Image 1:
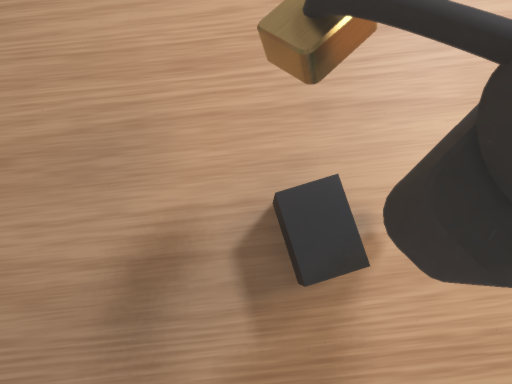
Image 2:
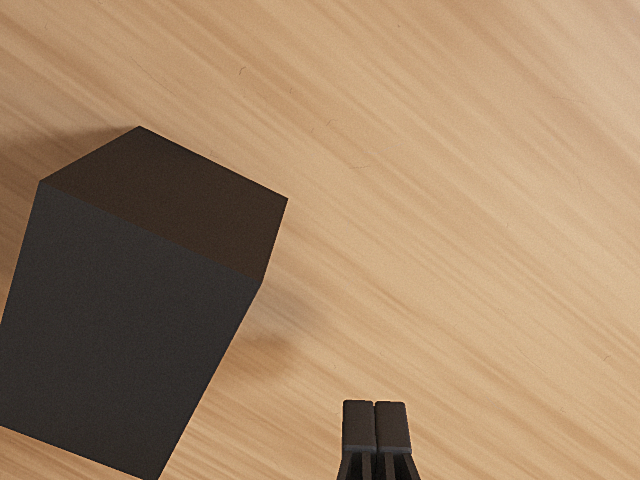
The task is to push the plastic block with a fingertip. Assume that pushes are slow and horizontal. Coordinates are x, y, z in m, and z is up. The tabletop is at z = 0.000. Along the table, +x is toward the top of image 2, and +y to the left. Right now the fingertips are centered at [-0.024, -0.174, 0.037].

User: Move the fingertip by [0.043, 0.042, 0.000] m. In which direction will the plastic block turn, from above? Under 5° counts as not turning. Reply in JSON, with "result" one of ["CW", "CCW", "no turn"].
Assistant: {"result": "CCW"}

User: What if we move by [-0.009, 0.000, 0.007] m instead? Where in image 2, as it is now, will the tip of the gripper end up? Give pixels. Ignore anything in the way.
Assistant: [372, 468]

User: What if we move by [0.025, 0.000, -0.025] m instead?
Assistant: [372, 298]
